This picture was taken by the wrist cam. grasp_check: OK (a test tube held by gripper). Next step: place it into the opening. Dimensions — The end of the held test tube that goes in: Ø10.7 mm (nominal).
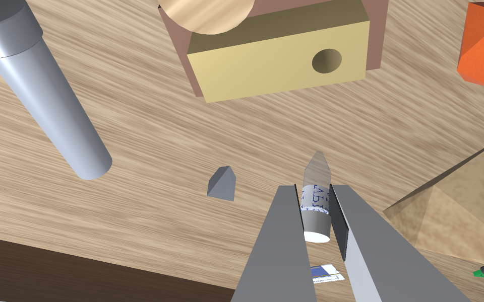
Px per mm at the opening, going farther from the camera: 2.1
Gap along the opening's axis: 17.9 mm
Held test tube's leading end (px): (319, 152)
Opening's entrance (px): (326, 61)
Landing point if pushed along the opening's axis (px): (314, 122)
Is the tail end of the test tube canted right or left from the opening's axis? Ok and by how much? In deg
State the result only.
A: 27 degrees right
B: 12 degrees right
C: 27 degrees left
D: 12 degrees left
D
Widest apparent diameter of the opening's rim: 31 px
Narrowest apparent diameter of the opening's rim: 23 px
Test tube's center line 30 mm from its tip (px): (313, 218)
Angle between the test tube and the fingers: 36 degrees
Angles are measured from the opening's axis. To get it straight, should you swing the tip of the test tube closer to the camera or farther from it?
farther
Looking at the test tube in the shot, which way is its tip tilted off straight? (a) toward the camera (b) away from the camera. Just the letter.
a
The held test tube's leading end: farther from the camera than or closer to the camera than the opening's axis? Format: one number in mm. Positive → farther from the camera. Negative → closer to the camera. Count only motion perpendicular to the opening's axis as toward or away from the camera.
32.1
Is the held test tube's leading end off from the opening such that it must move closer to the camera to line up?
Yes
